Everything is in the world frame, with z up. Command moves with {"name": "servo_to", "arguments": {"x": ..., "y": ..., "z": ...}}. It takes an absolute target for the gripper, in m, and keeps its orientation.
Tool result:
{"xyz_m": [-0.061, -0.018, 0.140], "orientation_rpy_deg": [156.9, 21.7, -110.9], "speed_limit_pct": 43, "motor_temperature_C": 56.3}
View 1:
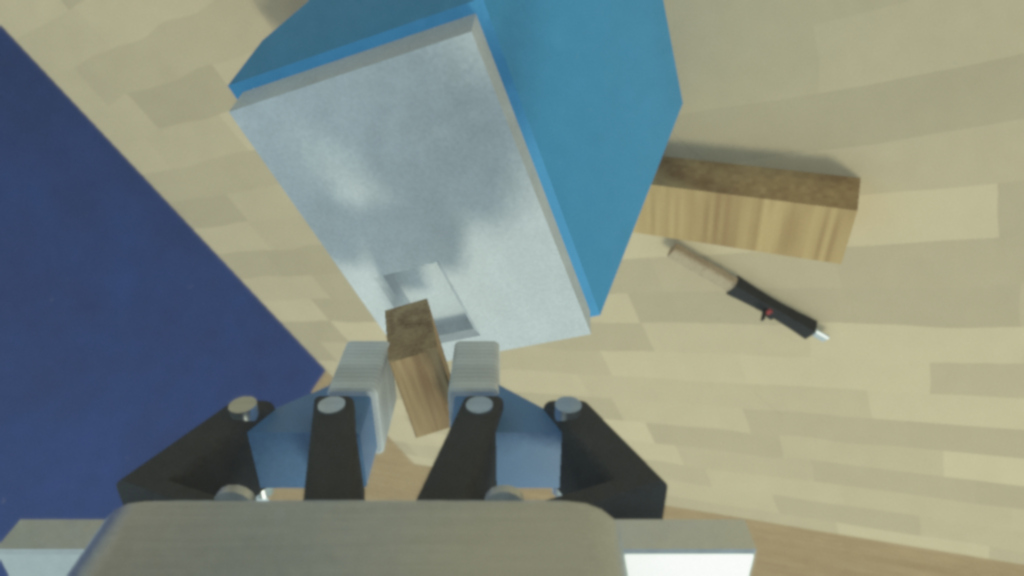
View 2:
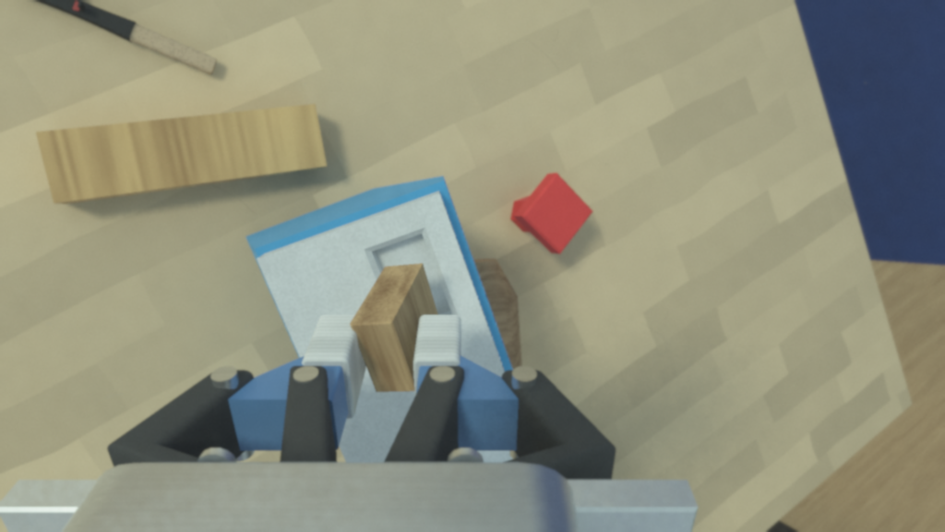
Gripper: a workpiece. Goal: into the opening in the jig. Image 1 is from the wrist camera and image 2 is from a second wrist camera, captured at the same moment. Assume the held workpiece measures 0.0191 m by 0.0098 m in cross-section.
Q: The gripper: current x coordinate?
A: -0.061 m

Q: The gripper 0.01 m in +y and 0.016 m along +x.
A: {"name": "servo_to", "arguments": {"x": -0.045, "y": -0.008, "z": 0.140}}
